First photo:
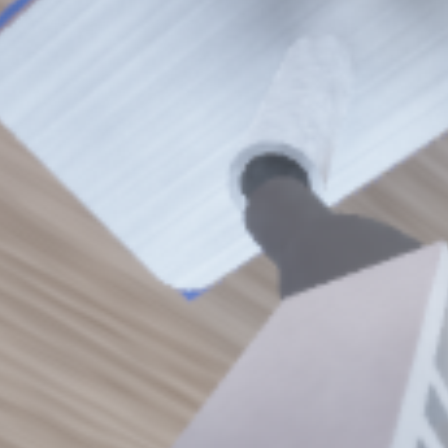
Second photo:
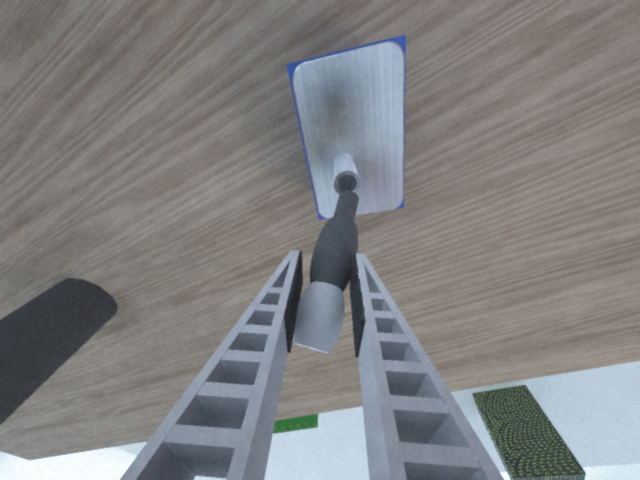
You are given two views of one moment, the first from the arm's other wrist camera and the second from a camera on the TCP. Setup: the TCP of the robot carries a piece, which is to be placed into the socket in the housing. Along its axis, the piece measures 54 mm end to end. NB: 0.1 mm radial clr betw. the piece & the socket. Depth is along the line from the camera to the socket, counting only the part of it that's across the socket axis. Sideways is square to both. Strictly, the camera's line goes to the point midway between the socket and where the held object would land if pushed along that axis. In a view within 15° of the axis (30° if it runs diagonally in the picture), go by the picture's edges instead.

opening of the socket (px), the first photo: (275, 186)
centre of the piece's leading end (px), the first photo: (278, 210)
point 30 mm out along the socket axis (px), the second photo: (352, 214)

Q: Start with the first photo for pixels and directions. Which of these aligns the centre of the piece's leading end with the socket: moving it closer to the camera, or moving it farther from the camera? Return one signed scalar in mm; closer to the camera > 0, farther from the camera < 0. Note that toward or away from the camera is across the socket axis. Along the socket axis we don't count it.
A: -2.2
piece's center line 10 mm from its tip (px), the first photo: (316, 251)
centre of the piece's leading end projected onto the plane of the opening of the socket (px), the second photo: (347, 190)
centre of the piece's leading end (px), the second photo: (349, 197)

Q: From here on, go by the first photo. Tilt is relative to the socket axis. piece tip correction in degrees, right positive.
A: 28

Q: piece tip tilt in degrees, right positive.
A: -28
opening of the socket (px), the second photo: (347, 184)
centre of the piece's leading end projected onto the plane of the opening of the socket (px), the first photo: (291, 174)

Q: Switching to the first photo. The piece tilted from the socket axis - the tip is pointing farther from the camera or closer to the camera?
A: farther

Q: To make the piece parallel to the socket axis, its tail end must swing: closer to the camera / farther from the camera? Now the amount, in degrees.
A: farther, 15°
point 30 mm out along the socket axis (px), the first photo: (214, 341)
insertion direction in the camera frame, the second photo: [0.06, -0.52, 0.85]
